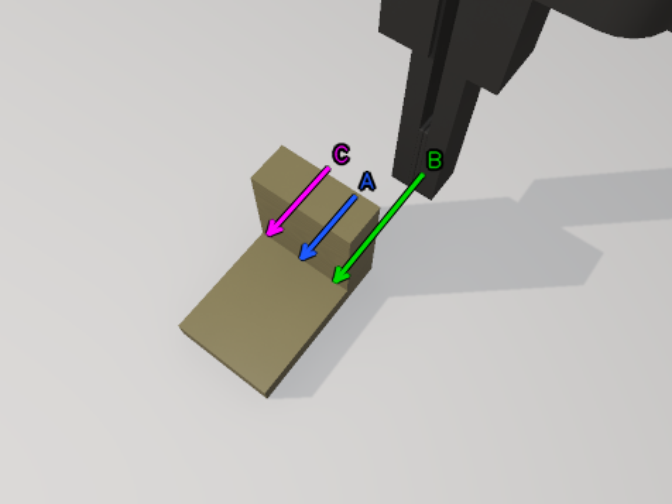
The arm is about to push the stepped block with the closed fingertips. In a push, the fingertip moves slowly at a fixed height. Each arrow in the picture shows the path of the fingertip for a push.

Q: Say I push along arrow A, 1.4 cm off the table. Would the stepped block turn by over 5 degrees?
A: No
